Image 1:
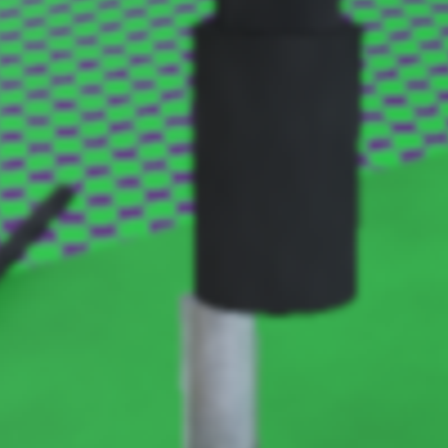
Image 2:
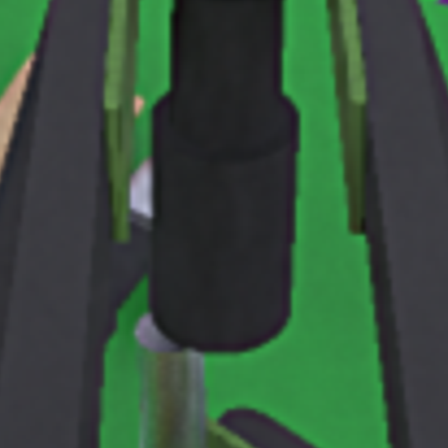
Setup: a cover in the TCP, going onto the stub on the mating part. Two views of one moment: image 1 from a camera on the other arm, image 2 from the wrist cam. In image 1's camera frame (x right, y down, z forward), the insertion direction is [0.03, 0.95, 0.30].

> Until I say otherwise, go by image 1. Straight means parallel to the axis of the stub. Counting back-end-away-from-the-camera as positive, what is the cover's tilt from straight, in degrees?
-2 degrees

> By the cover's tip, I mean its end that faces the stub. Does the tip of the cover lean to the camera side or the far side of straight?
It leans to the far side, by 2°.

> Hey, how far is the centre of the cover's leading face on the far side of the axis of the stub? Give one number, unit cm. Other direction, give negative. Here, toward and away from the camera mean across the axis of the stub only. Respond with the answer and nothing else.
-0.3

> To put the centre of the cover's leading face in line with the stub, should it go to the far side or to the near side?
Far side

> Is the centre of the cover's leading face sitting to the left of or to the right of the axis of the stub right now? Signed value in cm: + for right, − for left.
+0.5
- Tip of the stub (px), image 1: (217, 296)
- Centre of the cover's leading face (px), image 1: (274, 296)
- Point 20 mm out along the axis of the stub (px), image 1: (211, 75)
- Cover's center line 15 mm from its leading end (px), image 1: (276, 130)
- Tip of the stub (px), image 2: (169, 330)
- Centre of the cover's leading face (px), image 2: (220, 308)
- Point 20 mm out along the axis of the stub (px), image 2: (162, 173)
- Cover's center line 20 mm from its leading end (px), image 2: (224, 151)
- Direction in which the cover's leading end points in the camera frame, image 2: [-0.03, 0.89, 0.46]
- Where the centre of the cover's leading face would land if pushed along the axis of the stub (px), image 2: (220, 311)
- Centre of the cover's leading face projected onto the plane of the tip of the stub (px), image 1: (274, 301)

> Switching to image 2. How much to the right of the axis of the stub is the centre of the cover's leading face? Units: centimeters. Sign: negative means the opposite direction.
+0.5

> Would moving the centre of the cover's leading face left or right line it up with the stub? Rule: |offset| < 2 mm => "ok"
Left
